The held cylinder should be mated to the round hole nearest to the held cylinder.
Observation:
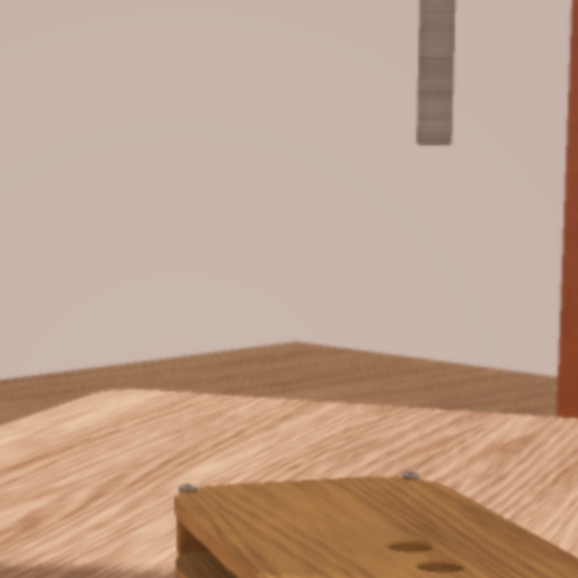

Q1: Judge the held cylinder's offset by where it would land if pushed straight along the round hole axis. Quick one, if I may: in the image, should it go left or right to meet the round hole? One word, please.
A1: left
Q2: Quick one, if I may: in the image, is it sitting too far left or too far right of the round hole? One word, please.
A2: right
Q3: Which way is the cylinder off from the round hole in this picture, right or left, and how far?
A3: Right, 3.0 mm
